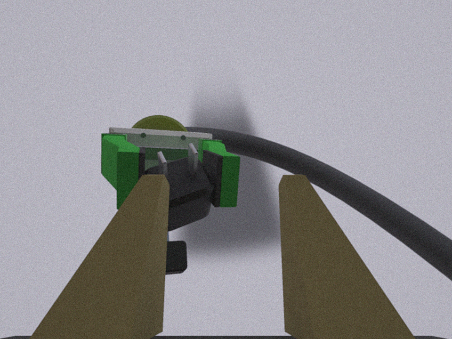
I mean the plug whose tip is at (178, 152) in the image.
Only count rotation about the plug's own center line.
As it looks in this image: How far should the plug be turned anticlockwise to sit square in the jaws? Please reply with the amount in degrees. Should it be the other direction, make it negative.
-18
